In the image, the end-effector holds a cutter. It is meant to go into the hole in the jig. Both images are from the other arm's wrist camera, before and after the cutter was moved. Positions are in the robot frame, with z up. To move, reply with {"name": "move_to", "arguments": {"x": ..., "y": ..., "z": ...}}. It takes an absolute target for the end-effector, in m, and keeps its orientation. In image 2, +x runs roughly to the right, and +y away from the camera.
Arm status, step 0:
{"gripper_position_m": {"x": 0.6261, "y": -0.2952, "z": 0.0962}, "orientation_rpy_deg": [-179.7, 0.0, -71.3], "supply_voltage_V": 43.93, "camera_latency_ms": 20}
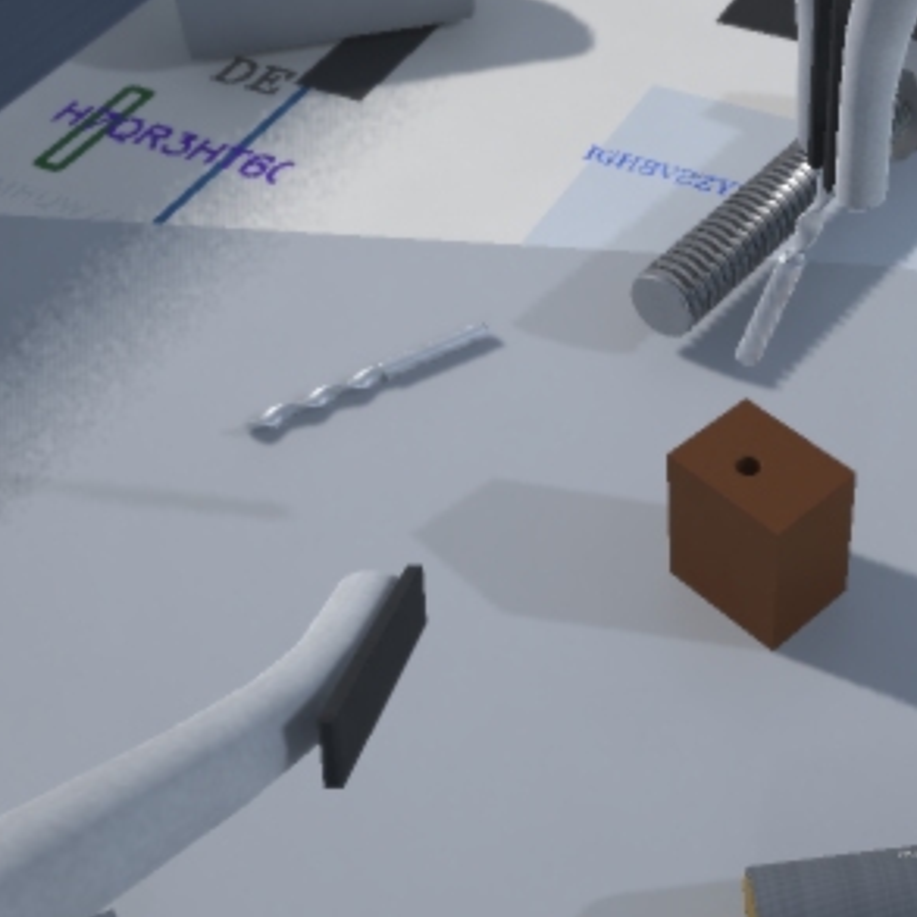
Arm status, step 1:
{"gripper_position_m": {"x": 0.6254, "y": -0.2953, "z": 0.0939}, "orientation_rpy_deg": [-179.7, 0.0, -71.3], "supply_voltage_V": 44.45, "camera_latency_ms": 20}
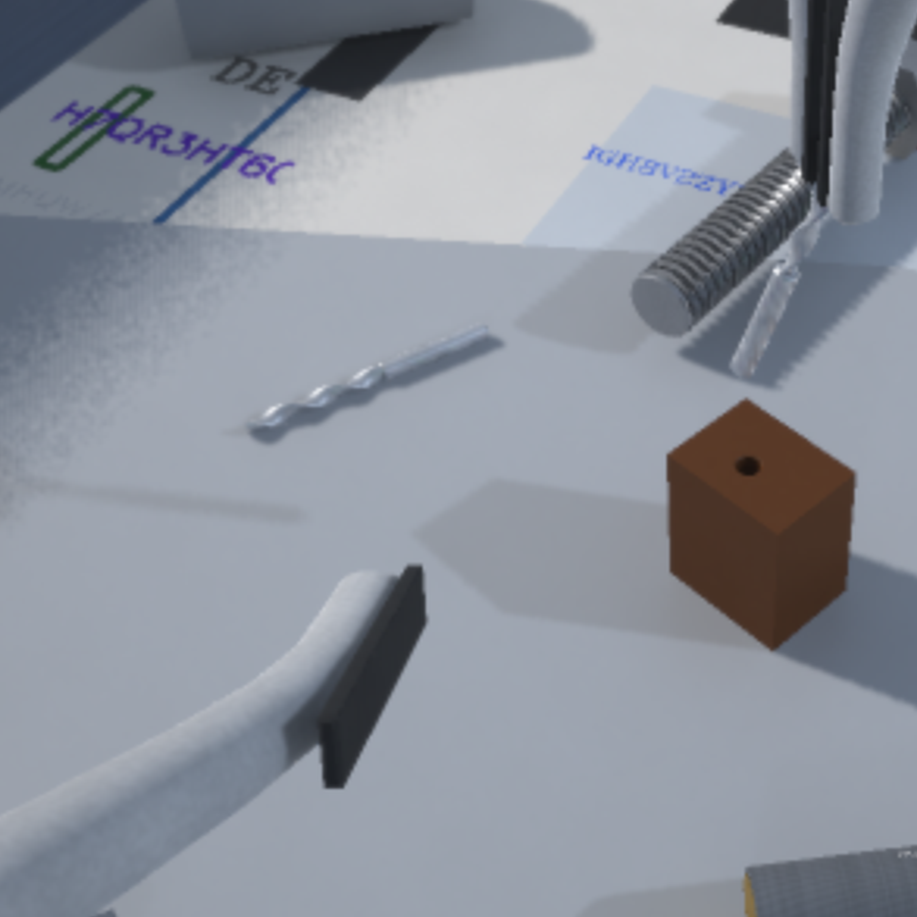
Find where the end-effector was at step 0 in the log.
{"x": 0.6261, "y": -0.2952, "z": 0.0962}

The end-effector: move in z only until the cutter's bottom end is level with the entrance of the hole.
{"name": "move_to", "arguments": {"x": 0.6254, "y": -0.2953, "z": 0.0721}}
